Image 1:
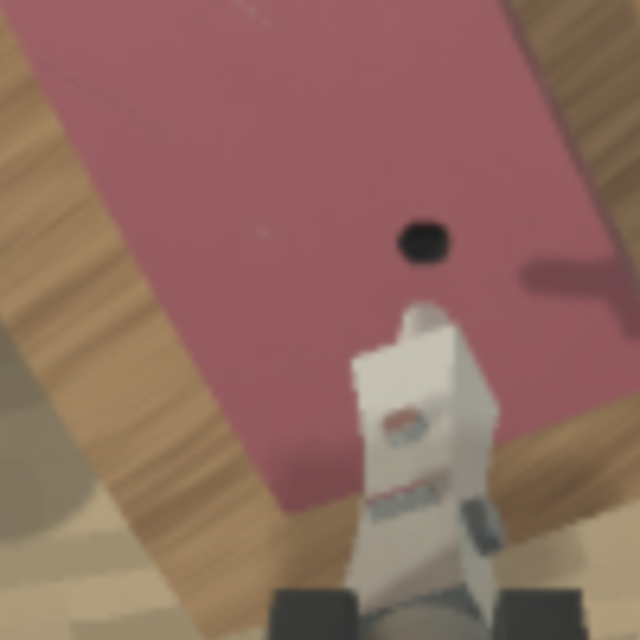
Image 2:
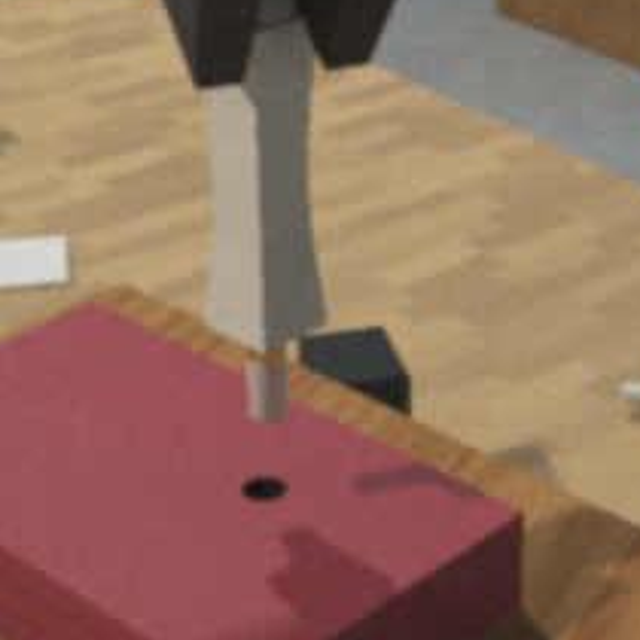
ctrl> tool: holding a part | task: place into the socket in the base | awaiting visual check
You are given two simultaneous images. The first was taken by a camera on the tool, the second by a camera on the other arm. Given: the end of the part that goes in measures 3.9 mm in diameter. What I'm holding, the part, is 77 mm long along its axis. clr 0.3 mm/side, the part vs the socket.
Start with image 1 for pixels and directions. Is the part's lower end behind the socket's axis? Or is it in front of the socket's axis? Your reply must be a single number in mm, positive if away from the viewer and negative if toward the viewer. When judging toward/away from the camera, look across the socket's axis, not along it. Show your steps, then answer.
Image 1: leading end at (425, 321), socket at (424, 243)
Image 2: leading end at (269, 413), socket at (264, 488)
Let g be the gap along the axis, d the offset away from image 1's camera, and s the offset to the right in image 1
s ≈ 0.0 mm
In image 1 it looks 6.8 mm out along the axis: 0.46 g + 0.89 d = 6.8
In image 2 it looks 7.6 mm out along the axis: 0.84 g - 0.51 d + 0.17 s = 7.6
Solving: g = 10.4 mm, d = 2.3 mm
=> 2.3

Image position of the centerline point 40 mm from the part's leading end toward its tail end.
(426, 616)

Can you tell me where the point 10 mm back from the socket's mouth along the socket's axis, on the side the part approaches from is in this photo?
(424, 296)

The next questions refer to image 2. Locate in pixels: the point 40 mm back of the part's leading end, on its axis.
(256, 49)

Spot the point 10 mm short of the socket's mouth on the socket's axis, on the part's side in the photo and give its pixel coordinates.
(261, 407)

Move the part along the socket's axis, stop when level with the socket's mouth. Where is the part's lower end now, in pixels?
(272, 499)

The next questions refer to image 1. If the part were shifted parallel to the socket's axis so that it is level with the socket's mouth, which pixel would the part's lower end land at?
(424, 265)
